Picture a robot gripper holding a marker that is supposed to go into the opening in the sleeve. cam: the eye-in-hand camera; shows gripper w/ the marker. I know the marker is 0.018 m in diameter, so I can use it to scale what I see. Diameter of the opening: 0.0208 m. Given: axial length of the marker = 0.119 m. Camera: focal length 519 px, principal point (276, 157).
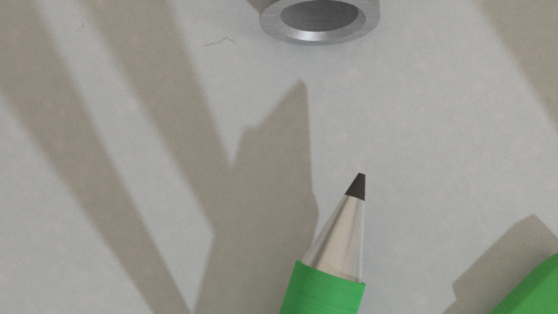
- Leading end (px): (362, 173)
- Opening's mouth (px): (319, 22)
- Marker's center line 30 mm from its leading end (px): (325, 289)
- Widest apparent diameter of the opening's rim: 78 px
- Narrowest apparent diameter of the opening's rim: 34 px
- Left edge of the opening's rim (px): (280, 24)
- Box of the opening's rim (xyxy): [280, 3, 358, 37]
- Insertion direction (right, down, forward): [0.00, -0.98, 0.19]
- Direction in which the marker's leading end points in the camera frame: [0.32, -0.94, 0.11]
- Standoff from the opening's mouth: 41.1 mm
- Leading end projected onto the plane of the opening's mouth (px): (357, 21)
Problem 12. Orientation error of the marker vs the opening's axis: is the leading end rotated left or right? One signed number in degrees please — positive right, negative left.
19
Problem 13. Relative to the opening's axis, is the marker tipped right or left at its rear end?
Left
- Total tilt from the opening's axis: 19°
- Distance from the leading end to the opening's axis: 10.1 mm
